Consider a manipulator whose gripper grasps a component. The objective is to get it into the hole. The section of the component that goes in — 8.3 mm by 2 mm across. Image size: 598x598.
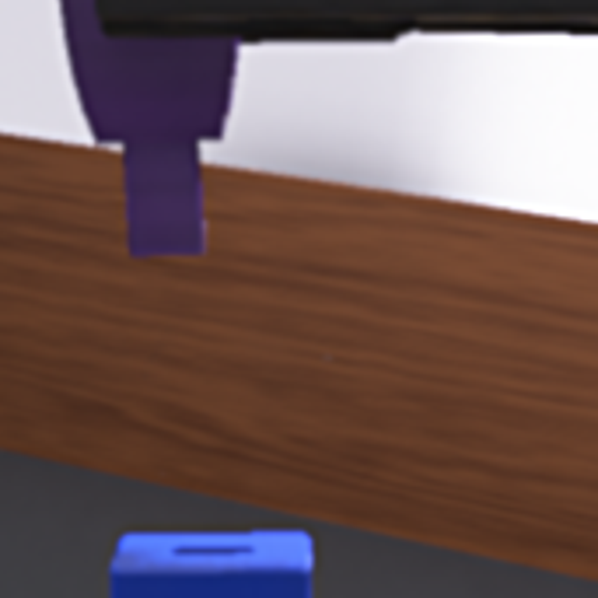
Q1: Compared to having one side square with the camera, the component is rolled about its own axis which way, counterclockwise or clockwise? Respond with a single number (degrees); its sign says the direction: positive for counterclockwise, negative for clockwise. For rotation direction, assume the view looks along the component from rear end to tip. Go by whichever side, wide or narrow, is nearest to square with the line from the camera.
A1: -4

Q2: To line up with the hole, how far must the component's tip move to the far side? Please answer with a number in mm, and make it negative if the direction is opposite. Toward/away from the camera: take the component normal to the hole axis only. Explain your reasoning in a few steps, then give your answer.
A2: Tip at (167, 254), hole at (212, 550)
Gap along the axis ≈ 28.3 mm
Pushed straight in, it lands at (175, 510)
Its miss has a component of 41.3 px to the far side
Scale that way ≈ 2.29 px/mm
Offset = 41.3 / 2.29 = 18.0 mm
Answer: -18.0

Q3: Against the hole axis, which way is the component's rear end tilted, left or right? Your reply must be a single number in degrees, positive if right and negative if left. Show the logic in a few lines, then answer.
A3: Tip at (167, 254)
20 mm back along its center line: (156, 57)
If it were straight, that would be at (160, 57)
The difference has a component of 4.1 px left
At about 9.64 px/mm, that's 4.1 / 9.64 = 0.4 mm
Its rear end leans asin(0.4 / 20) = 1° that way, so its tip points right
Answer: -1

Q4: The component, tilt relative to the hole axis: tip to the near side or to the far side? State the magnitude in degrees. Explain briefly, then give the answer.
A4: If it were straight, the component would be seen about 85° from end-on
It's seen about 85° from end-on
Its rear end leans 85 - 85 = 0°
Answer: 0 degrees
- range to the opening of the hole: 16.6 cm
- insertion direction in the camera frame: [0.01, 0.95, 0.33]
